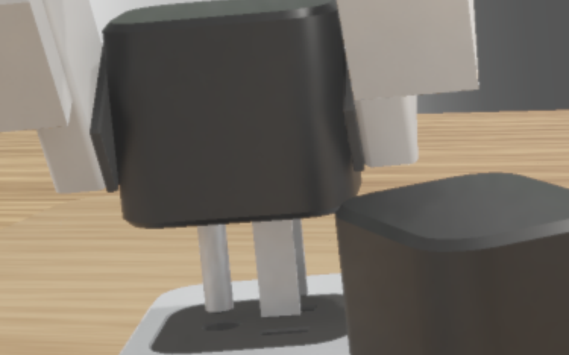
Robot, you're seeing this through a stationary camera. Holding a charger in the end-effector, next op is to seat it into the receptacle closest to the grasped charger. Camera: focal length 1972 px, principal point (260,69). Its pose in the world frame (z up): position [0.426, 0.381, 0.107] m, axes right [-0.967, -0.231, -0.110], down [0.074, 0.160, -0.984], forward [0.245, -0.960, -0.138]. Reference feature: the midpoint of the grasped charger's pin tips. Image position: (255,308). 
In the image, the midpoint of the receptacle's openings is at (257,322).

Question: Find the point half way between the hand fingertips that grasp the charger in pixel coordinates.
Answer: (238,135)
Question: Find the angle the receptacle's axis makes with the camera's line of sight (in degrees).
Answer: 75°
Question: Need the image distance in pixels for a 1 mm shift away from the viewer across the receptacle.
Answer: 1.6
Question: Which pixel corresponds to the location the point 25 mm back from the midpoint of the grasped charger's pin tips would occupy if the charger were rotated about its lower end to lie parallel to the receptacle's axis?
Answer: (238,161)
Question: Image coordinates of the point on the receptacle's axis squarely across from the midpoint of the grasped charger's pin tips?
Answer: (256,313)
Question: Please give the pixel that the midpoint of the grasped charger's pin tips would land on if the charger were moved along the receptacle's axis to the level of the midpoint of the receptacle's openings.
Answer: (256,317)
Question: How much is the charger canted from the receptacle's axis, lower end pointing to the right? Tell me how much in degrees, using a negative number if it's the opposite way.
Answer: -1
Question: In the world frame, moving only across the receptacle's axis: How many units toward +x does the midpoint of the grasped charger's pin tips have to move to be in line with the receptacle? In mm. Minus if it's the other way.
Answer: -1.0
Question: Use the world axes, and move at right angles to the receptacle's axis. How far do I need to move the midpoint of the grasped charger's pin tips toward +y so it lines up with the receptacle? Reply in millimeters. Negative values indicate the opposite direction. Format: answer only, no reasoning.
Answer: 3.3
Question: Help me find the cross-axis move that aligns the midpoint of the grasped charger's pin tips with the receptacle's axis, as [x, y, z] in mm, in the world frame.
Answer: [-1.0, 3.3, 0.0]
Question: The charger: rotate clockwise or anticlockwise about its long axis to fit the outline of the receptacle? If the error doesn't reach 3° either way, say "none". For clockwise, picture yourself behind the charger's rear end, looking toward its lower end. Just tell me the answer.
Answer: none
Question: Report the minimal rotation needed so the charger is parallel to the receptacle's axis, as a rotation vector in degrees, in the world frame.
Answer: [-1, 1, 0]
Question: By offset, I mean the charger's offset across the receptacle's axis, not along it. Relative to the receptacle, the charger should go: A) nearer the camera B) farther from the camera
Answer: A
